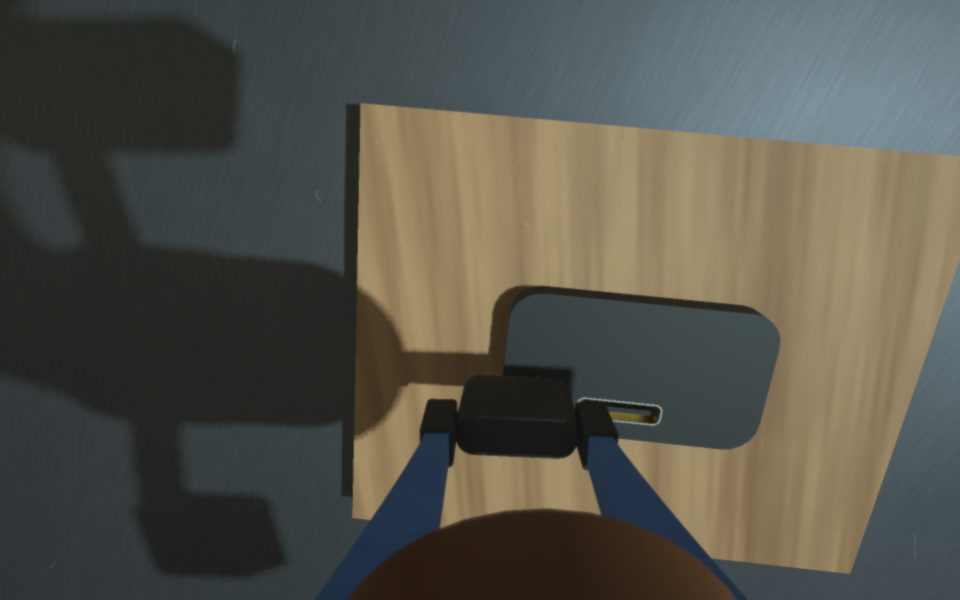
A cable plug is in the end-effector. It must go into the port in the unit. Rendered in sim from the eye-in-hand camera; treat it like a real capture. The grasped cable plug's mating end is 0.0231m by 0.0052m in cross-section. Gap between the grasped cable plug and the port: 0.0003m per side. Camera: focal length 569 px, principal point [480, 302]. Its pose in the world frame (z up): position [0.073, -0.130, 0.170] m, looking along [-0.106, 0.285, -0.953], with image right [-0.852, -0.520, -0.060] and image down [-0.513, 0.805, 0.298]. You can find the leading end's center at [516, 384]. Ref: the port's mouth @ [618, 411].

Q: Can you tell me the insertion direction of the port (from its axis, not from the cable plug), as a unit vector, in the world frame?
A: [0.00, 0.00, -1.00]
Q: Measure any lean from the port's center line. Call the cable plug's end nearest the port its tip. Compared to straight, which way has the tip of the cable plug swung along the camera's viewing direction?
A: Away from the camera
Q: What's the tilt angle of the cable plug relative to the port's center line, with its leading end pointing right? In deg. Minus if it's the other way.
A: 0.0
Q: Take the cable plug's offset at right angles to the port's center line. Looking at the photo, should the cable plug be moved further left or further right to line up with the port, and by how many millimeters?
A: Further right, 27 mm
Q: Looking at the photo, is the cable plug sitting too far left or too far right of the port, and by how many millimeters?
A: Too far left, 27 mm
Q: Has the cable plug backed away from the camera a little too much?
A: No
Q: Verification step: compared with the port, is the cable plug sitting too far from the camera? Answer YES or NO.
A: NO
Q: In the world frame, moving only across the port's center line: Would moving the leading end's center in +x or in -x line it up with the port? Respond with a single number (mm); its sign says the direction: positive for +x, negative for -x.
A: -29
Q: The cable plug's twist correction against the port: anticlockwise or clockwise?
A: The twist correction is clockwise.
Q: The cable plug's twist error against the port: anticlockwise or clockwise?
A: The twist error is anticlockwise.
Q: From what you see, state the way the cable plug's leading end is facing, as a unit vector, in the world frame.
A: [-0.03, 0.03, -1.00]
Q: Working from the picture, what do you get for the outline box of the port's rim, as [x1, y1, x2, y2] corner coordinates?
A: [577, 399, 660, 423]
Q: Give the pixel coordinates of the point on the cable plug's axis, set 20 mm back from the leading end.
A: [516, 415]
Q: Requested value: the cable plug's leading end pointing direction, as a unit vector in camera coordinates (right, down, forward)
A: [0.07, -0.26, 0.96]
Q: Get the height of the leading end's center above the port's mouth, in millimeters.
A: 0 mm
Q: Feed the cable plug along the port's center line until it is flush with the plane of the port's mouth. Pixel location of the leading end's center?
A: [516, 383]
